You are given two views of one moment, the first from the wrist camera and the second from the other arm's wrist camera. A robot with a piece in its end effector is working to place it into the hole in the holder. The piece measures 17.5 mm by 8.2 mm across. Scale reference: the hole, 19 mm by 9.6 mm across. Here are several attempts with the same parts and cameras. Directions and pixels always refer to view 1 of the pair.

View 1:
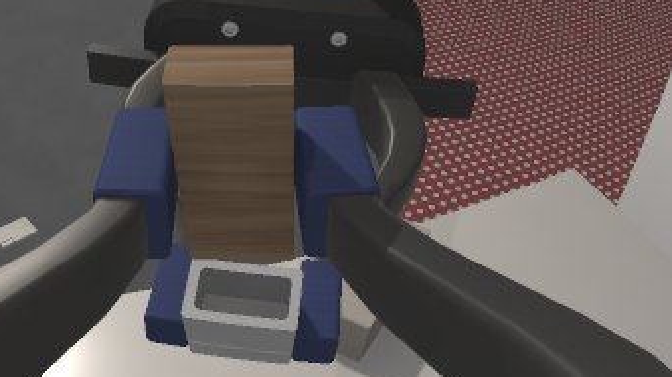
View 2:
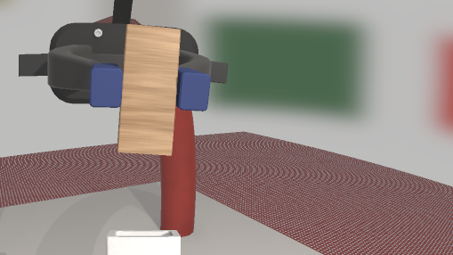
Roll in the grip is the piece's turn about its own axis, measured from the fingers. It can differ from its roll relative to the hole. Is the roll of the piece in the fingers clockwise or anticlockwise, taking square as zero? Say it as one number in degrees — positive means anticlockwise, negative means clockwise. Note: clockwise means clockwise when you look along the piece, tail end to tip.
-3
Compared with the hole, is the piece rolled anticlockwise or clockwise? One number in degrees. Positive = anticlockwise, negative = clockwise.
6
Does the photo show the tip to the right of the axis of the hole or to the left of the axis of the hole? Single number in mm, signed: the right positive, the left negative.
0
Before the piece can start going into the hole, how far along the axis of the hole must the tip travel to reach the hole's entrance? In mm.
27 mm

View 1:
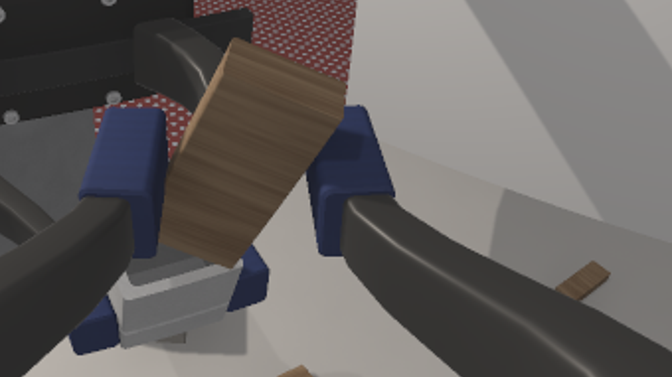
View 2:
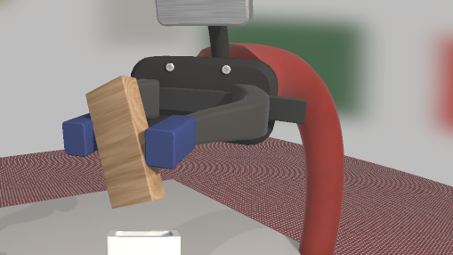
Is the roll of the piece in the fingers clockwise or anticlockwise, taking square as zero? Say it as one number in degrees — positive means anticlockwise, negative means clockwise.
-11
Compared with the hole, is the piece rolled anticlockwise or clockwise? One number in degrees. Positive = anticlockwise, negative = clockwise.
-36
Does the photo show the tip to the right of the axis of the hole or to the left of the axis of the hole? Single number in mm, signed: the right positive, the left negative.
2
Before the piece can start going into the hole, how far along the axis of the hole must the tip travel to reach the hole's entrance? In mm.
10 mm
